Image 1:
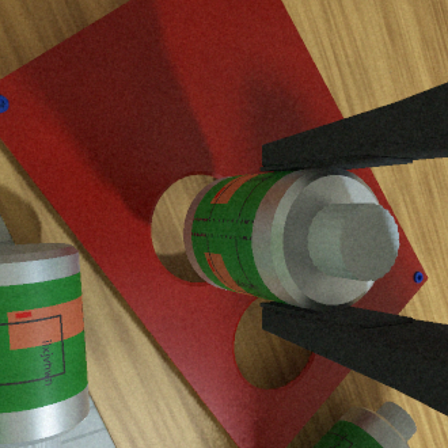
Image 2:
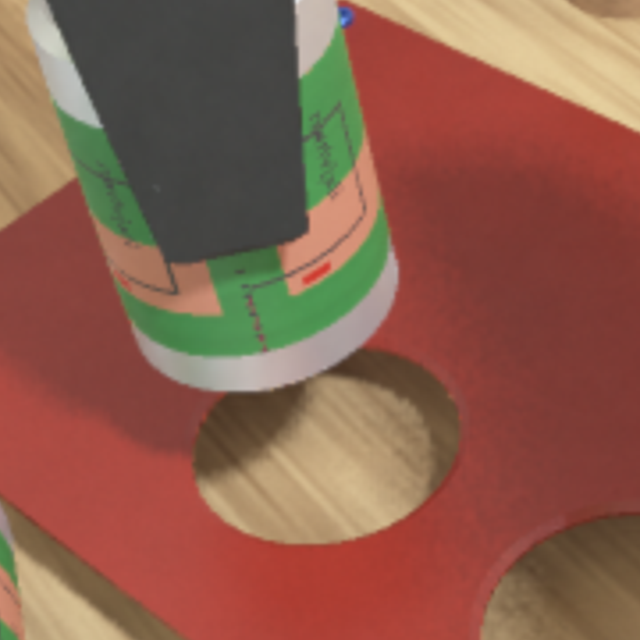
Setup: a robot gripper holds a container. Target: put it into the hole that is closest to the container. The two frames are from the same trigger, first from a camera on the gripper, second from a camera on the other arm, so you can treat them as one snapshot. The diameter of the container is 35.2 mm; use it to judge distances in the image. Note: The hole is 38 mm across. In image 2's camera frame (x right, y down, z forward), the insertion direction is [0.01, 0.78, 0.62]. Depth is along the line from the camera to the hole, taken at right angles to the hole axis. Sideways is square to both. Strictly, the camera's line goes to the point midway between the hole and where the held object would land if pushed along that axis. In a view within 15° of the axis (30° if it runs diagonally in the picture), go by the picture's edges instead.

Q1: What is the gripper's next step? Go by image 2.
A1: Tilt the container's tail end 3° right, pivoting on its leading end. Move the container 3 mm right. Then guide it straight in.
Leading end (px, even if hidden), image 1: (232, 232)
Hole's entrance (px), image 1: (202, 228)
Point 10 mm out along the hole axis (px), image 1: (216, 230)
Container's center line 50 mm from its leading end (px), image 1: (330, 239)
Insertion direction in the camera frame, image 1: [-0.55, -0.03, 0.83]
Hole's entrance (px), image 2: (324, 435)
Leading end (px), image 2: (267, 305)
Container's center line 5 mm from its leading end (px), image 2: (258, 276)
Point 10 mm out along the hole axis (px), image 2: (311, 384)
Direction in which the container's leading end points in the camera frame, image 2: [0.05, 0.78, 0.62]
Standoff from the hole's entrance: 26 mm
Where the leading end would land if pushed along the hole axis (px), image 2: (301, 440)
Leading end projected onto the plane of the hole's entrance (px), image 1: (194, 229)
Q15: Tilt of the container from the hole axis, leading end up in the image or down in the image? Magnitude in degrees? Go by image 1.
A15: Down, 1°
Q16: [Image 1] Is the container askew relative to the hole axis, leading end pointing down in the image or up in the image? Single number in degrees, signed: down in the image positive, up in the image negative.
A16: 1
